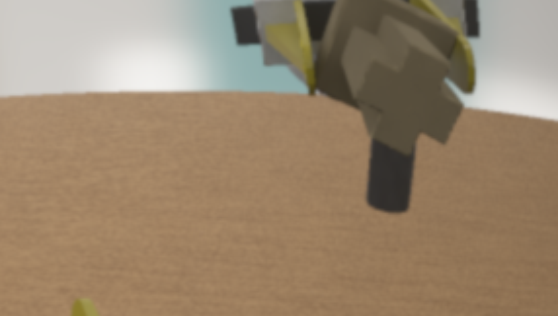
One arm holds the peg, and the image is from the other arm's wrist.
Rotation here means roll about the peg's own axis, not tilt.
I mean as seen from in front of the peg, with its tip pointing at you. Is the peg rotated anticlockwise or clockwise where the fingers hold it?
Clockwise

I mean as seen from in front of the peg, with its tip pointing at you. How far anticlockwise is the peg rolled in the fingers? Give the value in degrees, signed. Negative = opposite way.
-27.0

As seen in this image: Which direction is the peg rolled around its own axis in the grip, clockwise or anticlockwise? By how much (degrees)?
Clockwise, 27.0°
